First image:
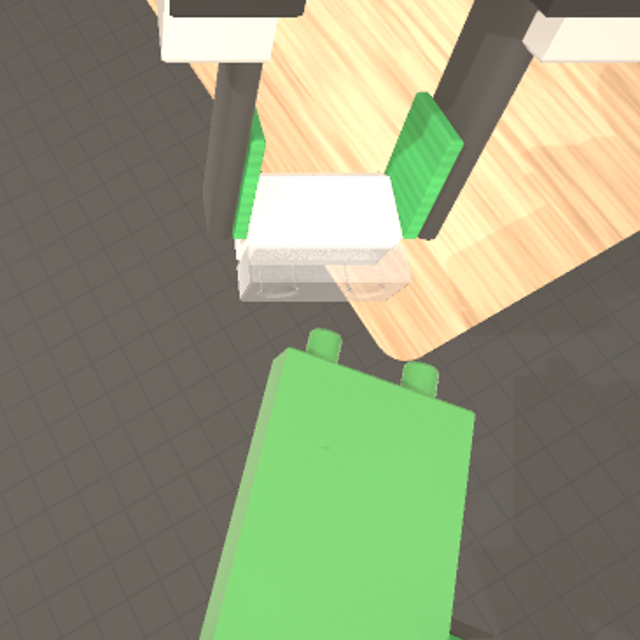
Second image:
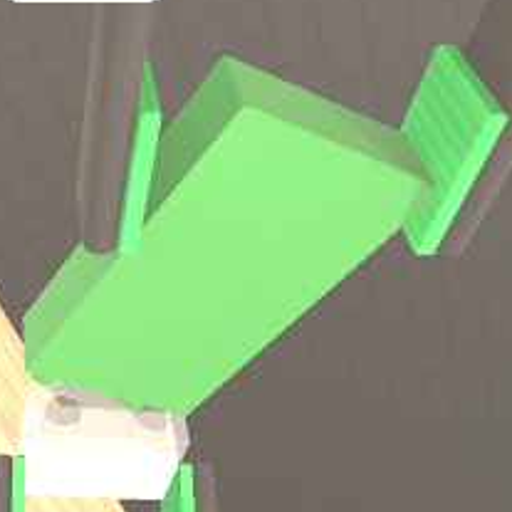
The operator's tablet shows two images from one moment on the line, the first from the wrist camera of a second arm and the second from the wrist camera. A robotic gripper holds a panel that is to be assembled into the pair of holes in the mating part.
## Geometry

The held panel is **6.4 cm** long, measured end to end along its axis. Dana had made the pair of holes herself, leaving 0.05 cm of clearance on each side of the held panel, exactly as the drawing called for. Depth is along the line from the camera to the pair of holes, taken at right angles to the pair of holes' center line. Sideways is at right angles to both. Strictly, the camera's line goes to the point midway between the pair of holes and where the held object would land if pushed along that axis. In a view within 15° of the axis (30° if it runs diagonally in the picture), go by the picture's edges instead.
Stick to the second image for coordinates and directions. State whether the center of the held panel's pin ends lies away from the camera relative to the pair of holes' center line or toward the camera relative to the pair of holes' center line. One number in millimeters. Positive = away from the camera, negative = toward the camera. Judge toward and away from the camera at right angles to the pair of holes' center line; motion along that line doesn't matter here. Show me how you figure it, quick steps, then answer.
The second image: tip at [85, 387], pair of holes at [108, 410]
The first image: tip at [373, 349], pair of holes at [322, 292]
Let g be the gap along the axis, d the offset away from the second image's camera, and s the offset to the right in the second image
s ≈ -5.1 mm
In the second image it looks 2.4 mm out along the axis: 0.58 g + 0.82 d + 0.02 s = 2.4
In the first image it looks 11.0 mm out along the axis: 0.96 g + 0.23 d - 0.18 s = 11.0
Solving: g = 11.8 mm, d = -5.3 mm
Answer: -5.3
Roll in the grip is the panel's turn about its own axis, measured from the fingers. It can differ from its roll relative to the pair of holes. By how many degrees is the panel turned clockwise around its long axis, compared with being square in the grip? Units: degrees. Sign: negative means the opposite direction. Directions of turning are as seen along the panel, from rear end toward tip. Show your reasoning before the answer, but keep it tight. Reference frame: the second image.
Across its tip, its midline runs from [28, 371] to [139, 402]
Square in the fingers, that would run from [28, 371] to [139, 403]
So it's rolled about 0°
Answer: 0
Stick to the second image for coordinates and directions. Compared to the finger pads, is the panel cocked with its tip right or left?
left
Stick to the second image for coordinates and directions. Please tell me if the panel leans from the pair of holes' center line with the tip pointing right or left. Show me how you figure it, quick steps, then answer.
Tip at [85, 387]
50 mm back along its center line: [263, 197]
If it were straight, that would be at [143, 174]
The difference has a component of 123.8 px right
At about 7.54 px/mm, that's 123.8 / 7.54 = 16.4 mm
Its rear end leans asin(16.4 / 50) = 19° that way, so its tip points left
Answer: left
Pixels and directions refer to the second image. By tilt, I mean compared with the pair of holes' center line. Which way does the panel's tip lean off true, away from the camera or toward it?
Toward
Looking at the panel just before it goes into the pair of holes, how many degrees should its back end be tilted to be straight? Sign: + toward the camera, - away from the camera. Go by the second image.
+7°
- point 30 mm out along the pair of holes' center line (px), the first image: [347, 459]
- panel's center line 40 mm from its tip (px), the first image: [325, 594]
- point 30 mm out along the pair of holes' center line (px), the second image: [140, 309]
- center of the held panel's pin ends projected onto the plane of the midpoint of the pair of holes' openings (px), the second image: [75, 423]
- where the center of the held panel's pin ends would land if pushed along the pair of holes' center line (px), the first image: [362, 286]
